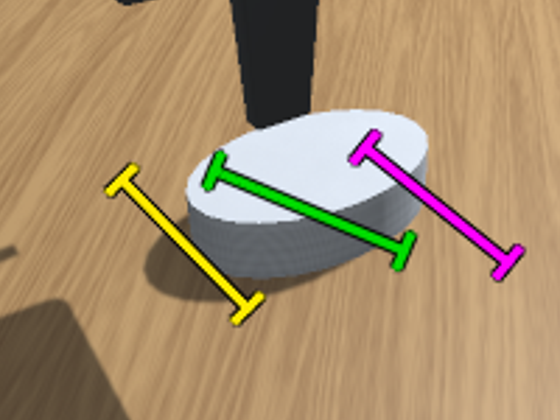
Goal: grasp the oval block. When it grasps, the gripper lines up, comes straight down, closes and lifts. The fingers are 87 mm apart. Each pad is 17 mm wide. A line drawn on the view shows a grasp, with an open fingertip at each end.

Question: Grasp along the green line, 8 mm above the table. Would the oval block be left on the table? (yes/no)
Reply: no
